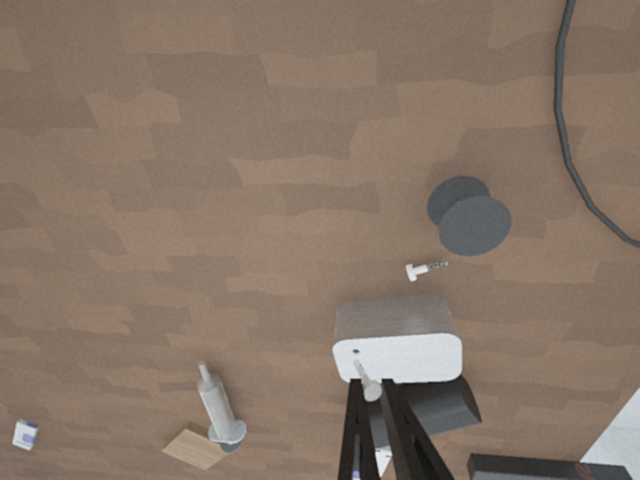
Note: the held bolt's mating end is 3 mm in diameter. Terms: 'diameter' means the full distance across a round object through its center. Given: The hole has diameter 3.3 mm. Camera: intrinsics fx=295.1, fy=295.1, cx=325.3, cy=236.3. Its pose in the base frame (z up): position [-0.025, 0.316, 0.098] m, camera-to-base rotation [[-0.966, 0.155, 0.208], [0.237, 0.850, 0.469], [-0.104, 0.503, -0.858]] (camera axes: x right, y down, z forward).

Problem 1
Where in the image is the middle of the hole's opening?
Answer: (355, 352)
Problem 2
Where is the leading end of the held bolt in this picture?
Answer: (356, 362)
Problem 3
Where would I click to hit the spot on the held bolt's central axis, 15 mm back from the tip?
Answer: (370, 388)
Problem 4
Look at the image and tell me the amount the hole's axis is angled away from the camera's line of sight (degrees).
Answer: 51.5°
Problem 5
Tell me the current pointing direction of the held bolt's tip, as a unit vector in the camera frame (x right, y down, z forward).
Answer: [-0.26, -0.24, 0.94]
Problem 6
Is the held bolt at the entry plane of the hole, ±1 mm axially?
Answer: No
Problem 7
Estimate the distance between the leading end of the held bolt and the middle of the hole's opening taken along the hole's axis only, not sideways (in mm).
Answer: 11 mm
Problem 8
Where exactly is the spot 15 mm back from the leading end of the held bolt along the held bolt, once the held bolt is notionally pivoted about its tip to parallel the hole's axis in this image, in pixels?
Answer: (355, 397)
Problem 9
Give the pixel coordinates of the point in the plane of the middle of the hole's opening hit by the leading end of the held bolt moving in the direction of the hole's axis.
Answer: (356, 340)
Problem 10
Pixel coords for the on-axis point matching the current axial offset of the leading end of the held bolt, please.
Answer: (355, 374)
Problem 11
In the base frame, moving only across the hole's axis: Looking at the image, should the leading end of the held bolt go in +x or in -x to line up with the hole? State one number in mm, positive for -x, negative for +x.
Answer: -2
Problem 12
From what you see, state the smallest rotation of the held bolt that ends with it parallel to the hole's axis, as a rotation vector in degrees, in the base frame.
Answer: [-10, 24, 0]
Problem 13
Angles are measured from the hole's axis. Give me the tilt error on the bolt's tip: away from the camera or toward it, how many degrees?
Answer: Away from the camera, 15.7°
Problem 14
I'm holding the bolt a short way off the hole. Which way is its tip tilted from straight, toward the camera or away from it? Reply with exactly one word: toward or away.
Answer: away
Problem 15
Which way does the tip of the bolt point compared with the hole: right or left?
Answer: Left
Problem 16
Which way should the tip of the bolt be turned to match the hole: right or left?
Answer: Right
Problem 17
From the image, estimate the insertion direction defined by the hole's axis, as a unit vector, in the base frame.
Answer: [0.00, 0.00, -1.00]
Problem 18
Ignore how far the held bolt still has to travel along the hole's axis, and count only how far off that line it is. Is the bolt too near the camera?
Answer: Yes
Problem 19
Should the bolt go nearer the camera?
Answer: No
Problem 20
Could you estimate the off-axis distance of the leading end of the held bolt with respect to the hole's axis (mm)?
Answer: 8 mm
